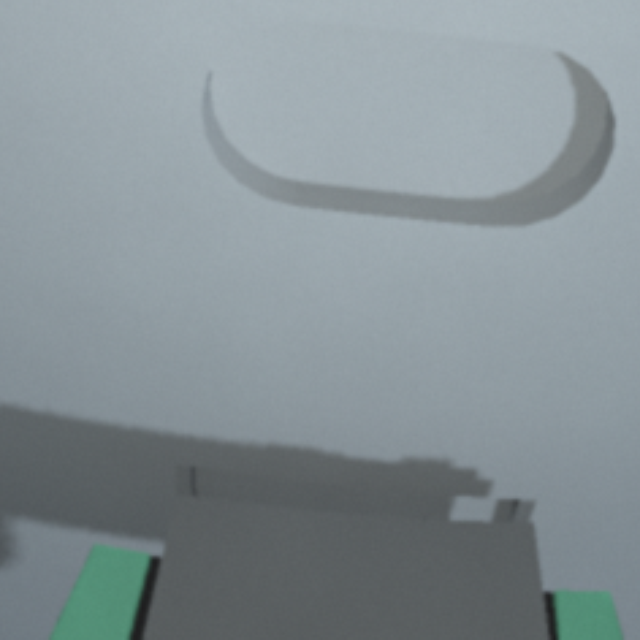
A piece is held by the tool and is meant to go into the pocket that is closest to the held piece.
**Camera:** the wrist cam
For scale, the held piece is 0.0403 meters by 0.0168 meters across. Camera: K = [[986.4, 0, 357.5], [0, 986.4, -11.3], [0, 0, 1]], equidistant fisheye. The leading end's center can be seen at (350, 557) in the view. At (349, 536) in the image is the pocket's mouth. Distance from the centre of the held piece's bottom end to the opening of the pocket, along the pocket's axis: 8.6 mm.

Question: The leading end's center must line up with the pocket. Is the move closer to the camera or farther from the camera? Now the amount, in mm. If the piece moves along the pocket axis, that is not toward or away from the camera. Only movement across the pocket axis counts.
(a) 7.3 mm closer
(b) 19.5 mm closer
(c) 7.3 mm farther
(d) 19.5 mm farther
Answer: c
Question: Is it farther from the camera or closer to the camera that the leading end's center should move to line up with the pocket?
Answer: farther
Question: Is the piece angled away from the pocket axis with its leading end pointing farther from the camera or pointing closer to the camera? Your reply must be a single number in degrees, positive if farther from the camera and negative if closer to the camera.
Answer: +2.1
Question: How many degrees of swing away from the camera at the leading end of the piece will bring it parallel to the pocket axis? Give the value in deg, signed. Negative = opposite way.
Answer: -2.1
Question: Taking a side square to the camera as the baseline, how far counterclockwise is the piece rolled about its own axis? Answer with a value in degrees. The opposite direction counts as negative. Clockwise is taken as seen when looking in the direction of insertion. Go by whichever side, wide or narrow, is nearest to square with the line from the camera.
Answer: -2.9
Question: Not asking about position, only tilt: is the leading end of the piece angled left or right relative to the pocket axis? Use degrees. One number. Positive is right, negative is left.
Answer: -1.1
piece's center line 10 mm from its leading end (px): (346, 624)
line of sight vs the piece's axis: 52.5°
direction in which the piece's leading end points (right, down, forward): [0.03, -0.33, 0.94]
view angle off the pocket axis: 53.3°
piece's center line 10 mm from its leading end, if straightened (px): (344, 626)
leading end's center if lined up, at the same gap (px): (344, 589)
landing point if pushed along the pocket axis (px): (354, 502)
